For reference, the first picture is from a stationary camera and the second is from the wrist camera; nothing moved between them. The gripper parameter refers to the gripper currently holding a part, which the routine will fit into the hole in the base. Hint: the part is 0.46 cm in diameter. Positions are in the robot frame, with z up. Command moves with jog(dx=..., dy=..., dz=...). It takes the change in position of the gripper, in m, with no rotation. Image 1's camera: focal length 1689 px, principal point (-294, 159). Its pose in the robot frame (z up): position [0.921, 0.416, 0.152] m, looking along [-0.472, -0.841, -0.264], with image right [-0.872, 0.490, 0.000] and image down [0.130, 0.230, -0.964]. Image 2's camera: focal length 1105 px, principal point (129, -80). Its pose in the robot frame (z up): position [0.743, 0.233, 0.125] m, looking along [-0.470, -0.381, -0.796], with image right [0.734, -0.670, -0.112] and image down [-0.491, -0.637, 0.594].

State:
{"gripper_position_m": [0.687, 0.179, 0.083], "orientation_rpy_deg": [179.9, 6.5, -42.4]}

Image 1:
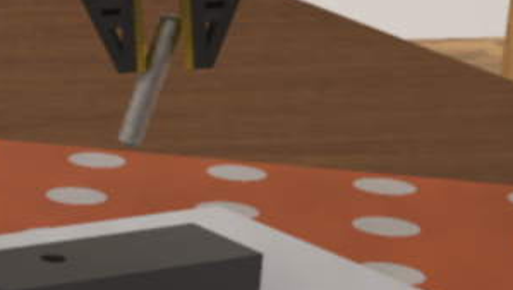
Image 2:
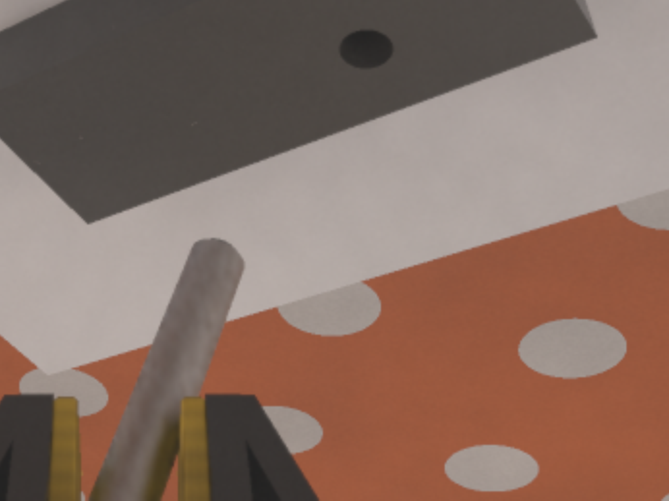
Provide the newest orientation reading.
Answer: [179.9, 6.5, -42.4]
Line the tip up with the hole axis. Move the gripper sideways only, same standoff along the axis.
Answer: jog(dx=0.011, dy=-0.008, dz=0.000)
